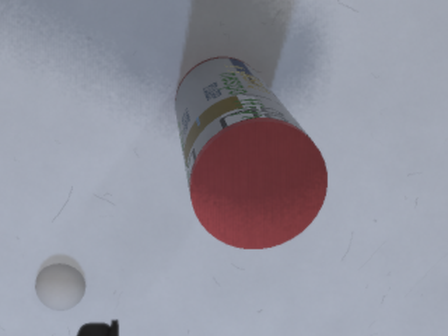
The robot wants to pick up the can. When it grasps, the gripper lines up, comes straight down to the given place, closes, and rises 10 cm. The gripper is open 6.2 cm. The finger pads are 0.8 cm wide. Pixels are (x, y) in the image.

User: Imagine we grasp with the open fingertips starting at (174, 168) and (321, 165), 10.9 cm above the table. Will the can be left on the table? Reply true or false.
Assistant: false
